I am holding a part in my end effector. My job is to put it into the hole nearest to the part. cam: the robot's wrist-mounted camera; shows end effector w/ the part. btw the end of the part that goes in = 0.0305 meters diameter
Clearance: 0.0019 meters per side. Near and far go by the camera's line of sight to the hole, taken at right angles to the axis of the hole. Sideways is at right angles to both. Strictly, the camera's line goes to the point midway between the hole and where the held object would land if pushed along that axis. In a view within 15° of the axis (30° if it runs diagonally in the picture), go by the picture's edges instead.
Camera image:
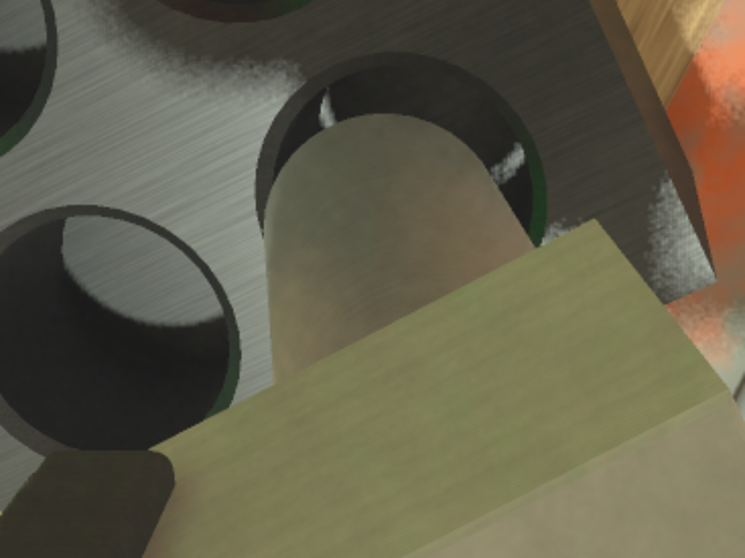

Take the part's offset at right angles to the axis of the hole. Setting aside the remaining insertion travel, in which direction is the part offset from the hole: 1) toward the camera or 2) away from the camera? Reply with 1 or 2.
2
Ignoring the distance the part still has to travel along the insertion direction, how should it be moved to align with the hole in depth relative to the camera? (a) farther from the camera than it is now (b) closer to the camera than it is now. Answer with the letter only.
b
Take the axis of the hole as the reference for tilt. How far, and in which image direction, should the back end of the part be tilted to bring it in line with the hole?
10° to the left
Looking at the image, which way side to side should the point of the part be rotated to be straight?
Right
